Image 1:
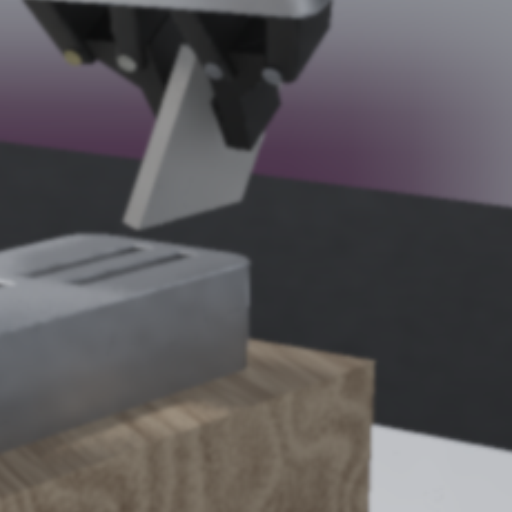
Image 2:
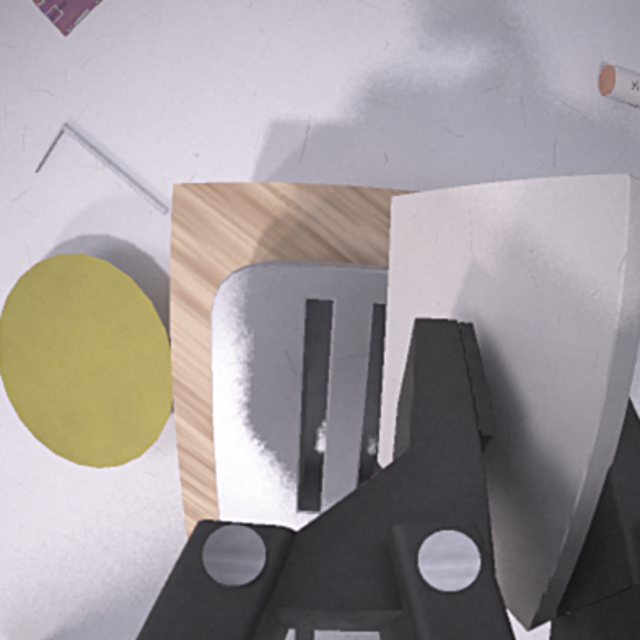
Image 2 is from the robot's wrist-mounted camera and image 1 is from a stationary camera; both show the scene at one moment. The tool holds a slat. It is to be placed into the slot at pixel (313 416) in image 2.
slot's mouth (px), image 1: (85, 260)
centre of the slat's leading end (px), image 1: (183, 211)
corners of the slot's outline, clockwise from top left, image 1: (15, 274), (134, 244), (152, 247), (33, 277)
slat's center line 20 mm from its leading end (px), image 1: (209, 136)
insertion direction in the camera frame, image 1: [-0.01, 0.99, 0.14]
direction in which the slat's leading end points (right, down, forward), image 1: [-0.27, 0.90, 0.33]
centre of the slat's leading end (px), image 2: (396, 336)
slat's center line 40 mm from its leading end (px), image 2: (565, 424)
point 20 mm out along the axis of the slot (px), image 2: (305, 461)
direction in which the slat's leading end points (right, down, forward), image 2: [-0.32, -0.29, 0.90]
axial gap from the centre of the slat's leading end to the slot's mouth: 11 mm
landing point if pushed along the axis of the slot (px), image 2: (390, 325)
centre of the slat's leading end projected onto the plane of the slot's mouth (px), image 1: (182, 255)

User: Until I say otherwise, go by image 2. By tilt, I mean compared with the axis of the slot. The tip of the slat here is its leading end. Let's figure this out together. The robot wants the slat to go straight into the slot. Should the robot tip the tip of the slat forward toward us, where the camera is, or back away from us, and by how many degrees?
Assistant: Back away from us, 2 degrees.

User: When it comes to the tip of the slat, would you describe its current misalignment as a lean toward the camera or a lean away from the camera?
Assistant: Toward

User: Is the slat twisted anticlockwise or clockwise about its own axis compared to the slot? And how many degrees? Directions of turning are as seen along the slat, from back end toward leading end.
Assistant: anticlockwise, 2 degrees

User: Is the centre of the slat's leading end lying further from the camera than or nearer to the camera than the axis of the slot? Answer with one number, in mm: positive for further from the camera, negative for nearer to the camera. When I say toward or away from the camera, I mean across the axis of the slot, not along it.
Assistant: -18

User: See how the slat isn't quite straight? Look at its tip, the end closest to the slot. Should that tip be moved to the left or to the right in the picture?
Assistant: Right

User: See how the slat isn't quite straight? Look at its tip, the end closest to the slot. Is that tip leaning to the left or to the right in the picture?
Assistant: Left

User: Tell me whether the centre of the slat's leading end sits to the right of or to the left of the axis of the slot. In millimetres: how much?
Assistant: right, 16 mm

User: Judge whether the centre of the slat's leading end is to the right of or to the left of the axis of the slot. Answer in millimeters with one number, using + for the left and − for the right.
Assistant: -16
